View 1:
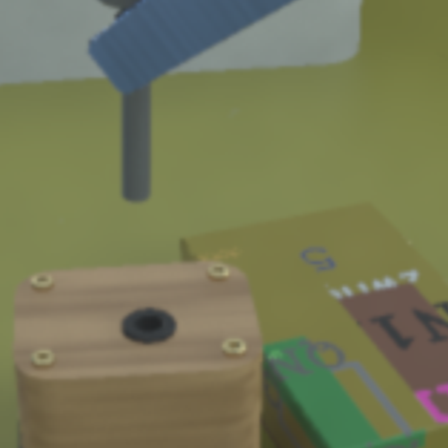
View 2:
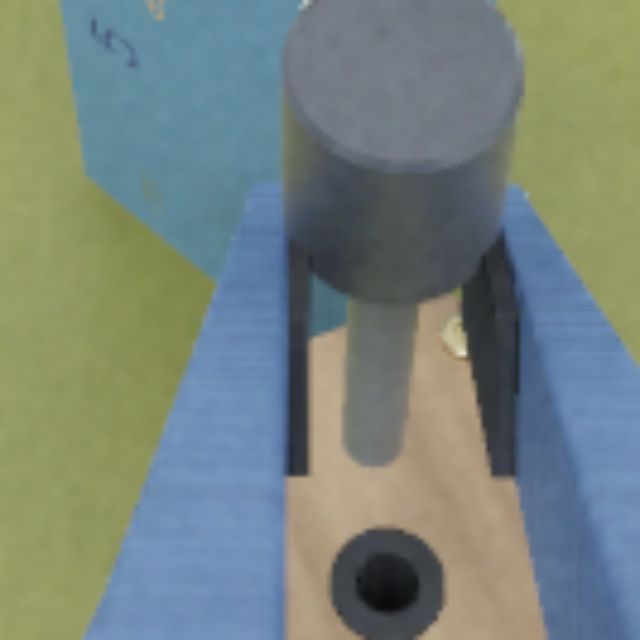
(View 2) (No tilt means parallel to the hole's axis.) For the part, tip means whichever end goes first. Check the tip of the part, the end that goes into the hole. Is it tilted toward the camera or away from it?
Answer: Away from it

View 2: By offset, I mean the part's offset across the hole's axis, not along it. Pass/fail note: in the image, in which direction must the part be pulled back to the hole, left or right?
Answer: Right

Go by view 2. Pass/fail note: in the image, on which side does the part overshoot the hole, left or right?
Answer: Left
